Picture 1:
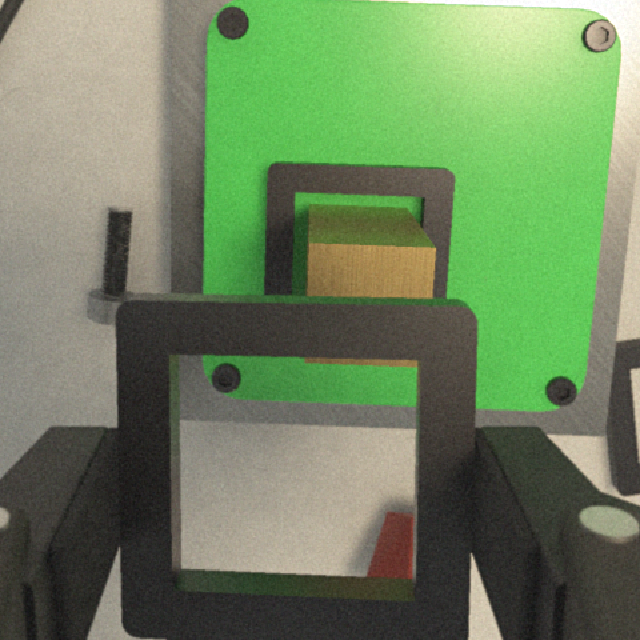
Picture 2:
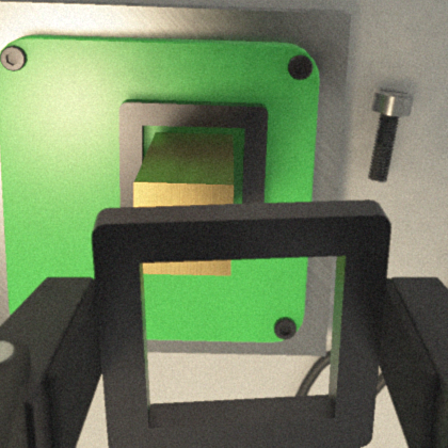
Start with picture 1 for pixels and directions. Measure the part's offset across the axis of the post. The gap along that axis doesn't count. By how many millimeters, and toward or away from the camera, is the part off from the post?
3.9 mm away from the camera.
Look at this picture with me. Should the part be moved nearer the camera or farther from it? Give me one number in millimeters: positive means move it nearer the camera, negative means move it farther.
+3.9 mm
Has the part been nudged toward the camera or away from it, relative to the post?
Away from it
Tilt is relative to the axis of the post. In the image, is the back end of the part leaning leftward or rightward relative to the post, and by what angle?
Leftward, 3°
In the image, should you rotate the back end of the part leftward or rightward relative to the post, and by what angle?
Rightward, 3°
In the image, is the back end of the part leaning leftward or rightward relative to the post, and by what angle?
Leftward, 3°
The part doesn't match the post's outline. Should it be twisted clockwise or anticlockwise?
clockwise
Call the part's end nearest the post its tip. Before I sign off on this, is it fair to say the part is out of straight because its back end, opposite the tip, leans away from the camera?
No
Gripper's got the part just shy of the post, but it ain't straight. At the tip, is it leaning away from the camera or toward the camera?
Away
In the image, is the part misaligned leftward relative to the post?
Yes
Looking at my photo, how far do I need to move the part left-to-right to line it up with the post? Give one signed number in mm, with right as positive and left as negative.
+12.0 mm
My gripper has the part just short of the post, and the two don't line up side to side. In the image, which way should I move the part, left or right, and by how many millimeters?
Right, 12.0 mm
